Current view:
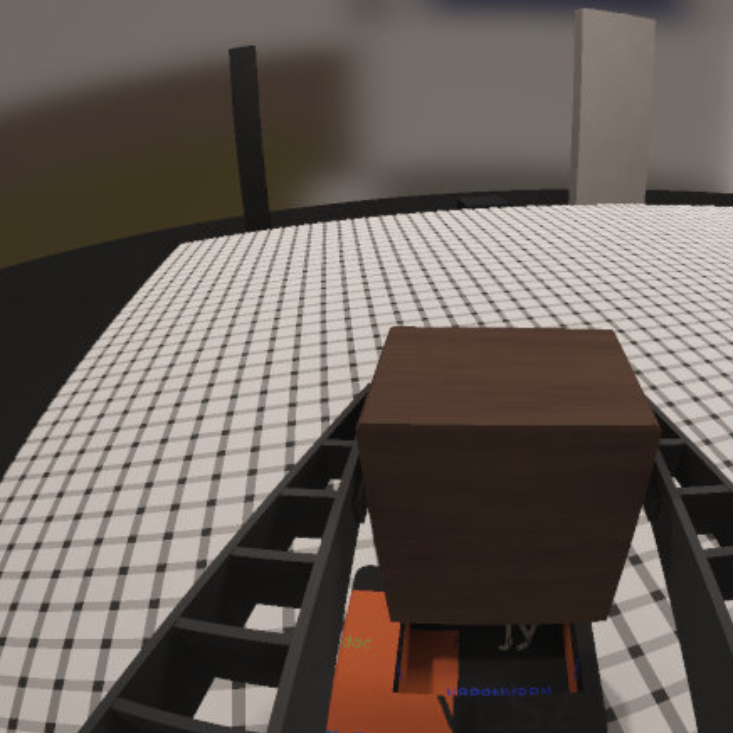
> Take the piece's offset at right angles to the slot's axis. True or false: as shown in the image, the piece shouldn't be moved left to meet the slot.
False
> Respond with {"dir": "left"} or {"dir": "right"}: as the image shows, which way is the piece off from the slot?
{"dir": "right"}
